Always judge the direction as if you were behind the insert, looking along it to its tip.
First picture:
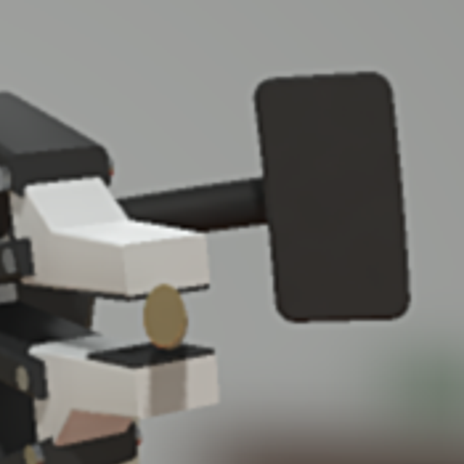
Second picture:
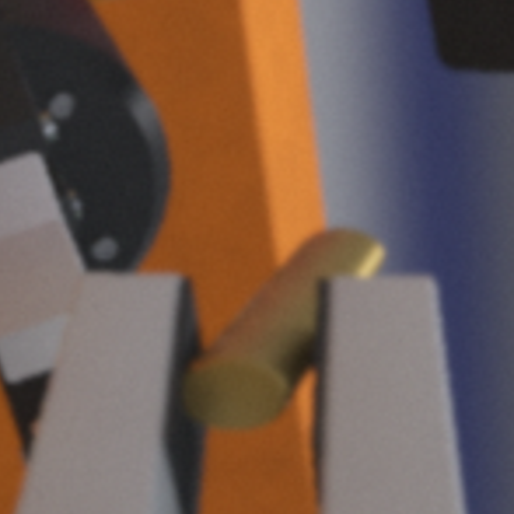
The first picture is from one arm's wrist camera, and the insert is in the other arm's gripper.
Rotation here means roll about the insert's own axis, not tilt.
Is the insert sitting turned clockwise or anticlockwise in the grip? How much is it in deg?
anticlockwise, 7.6°
